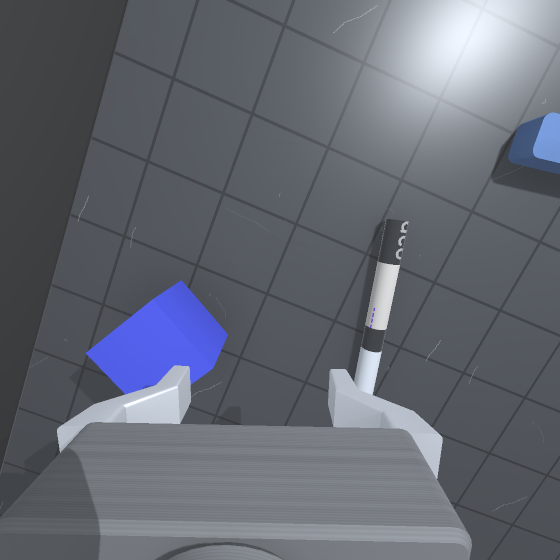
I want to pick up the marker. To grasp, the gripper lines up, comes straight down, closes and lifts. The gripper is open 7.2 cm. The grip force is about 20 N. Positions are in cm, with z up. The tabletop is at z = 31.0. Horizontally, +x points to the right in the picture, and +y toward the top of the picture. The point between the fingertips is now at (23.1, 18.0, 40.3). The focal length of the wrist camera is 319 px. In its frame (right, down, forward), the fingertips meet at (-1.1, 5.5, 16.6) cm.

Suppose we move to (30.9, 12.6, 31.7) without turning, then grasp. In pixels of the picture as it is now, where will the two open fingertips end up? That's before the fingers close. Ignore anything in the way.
(318, 389) and (406, 391)

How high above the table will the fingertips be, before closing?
0.7 cm

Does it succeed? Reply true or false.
true

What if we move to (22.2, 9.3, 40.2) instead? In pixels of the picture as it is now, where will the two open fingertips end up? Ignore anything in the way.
(184, 521) and (308, 523)

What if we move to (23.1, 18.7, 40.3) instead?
(189, 373) and (329, 376)

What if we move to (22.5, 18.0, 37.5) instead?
(192, 360) and (311, 362)

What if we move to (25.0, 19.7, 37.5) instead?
(233, 334) and (354, 337)
